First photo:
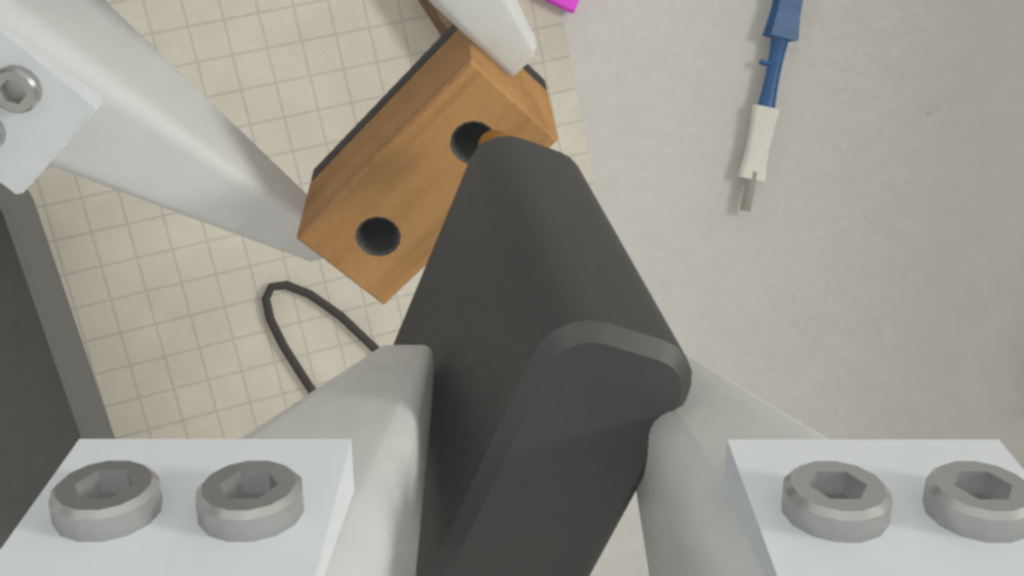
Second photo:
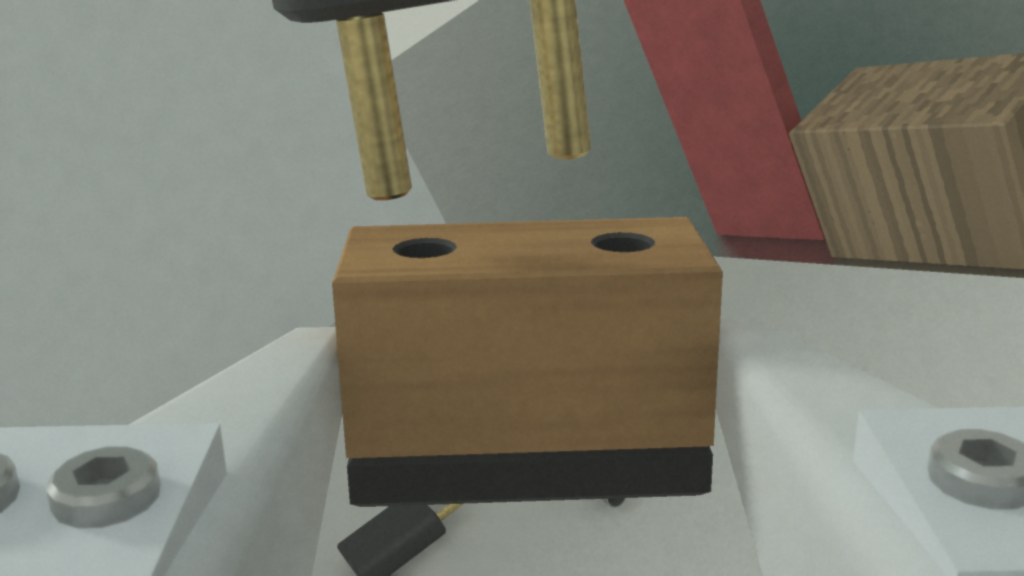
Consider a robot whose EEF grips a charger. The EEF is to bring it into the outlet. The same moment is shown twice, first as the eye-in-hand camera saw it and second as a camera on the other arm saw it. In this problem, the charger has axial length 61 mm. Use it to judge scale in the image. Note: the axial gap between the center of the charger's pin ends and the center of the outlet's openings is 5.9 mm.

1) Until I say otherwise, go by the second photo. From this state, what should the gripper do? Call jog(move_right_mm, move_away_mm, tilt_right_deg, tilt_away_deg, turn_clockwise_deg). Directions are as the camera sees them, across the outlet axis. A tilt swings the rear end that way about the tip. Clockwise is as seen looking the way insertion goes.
jog(3.8, -3.9, 6, -2, 21)
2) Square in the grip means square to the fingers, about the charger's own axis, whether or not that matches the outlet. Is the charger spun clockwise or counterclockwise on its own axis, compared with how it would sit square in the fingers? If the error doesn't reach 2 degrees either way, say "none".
Clockwise
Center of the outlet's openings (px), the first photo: (424, 190)
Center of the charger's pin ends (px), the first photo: (466, 210)
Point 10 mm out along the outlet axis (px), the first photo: (423, 224)
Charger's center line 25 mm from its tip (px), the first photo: (492, 299)
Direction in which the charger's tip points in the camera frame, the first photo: [-0.15, -0.45, 0.88]
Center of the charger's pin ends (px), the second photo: (482, 175)
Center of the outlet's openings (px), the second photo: (523, 244)
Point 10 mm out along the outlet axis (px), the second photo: (522, 142)
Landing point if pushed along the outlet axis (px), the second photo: (484, 233)
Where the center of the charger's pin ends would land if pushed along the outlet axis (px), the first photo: (465, 190)
